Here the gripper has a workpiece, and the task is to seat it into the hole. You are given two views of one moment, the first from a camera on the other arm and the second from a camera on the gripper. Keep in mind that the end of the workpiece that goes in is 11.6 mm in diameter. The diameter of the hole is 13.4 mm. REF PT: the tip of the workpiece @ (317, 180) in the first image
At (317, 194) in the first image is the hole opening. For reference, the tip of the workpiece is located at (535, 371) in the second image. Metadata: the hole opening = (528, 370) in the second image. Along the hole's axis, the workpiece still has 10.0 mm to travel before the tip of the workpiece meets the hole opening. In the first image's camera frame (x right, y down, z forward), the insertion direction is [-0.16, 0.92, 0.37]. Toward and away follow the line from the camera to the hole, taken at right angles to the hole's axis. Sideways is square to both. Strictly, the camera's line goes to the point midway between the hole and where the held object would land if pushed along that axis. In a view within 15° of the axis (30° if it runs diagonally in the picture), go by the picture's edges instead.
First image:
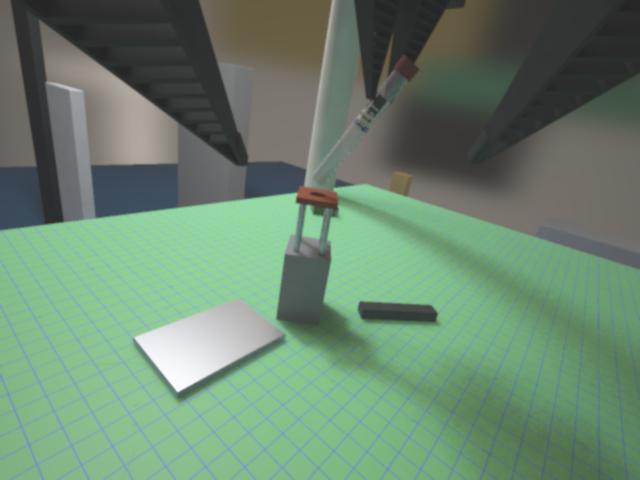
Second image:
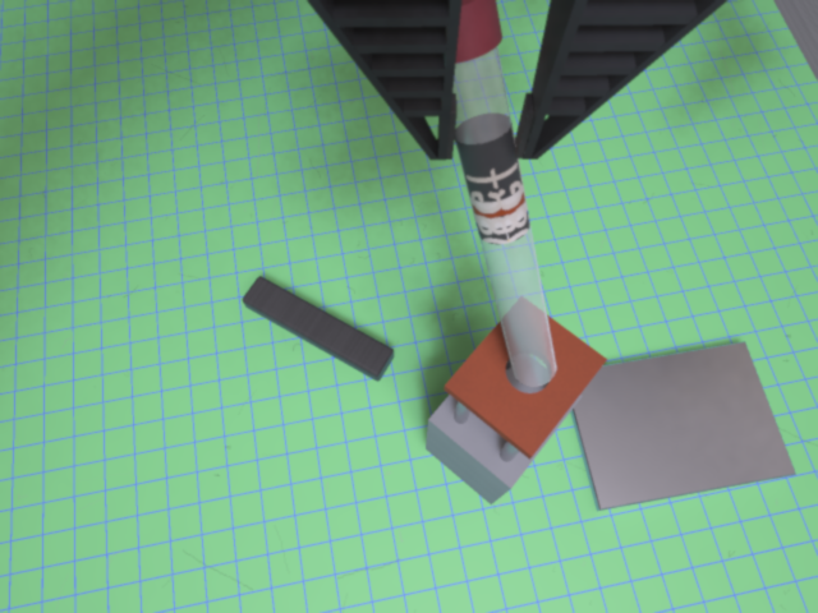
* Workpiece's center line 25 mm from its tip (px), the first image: (337, 155)
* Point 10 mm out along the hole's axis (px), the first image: (319, 181)
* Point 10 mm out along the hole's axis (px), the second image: (534, 360)
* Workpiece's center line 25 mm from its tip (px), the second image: (521, 306)
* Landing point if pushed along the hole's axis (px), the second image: (529, 381)
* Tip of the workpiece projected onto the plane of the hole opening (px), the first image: (315, 193)

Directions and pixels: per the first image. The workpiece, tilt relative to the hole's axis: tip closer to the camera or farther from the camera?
Farther

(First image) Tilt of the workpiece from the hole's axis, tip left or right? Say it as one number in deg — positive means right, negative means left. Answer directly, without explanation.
-28.0

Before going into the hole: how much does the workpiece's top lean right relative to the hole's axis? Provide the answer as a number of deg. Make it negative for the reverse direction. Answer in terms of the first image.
28.0

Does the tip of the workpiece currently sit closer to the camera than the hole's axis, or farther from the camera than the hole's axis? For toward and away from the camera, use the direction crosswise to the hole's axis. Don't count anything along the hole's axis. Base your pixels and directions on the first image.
Farther

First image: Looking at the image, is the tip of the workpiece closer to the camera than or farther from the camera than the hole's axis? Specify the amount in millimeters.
2.4 mm farther

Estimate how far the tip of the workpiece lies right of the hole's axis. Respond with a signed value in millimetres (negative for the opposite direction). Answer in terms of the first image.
-2.1

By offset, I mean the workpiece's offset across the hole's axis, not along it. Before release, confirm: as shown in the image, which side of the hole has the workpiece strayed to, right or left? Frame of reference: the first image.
Left
